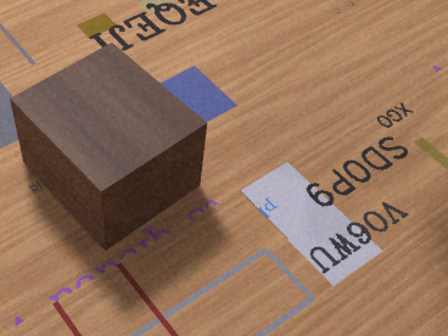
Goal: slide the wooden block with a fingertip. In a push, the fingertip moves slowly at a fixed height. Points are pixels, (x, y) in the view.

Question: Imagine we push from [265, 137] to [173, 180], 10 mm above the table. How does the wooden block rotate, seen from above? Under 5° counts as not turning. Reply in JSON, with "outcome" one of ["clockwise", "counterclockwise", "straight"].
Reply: {"outcome": "clockwise"}
